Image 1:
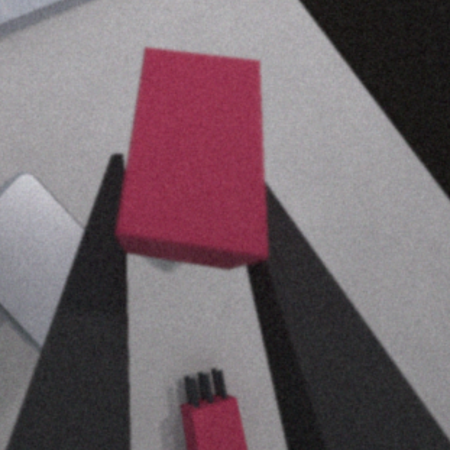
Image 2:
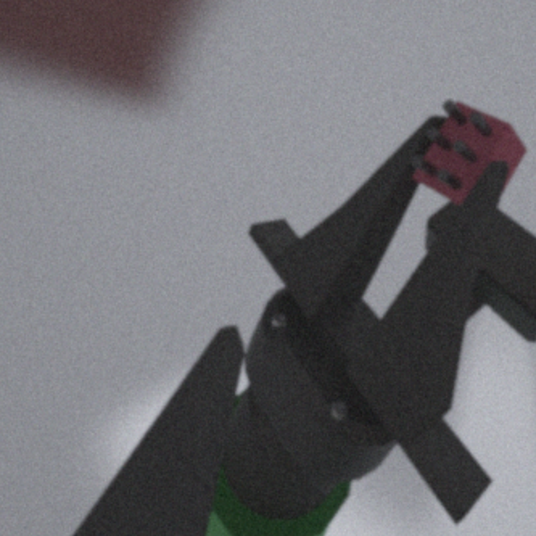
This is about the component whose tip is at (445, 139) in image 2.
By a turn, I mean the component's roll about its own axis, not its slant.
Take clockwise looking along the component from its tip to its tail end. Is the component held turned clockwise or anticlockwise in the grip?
anticlockwise
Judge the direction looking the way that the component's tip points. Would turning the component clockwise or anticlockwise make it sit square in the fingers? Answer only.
anticlockwise
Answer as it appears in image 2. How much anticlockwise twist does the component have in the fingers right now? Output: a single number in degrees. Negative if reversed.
11
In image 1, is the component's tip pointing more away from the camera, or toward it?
away
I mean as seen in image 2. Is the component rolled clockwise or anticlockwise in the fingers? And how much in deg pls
11° anticlockwise
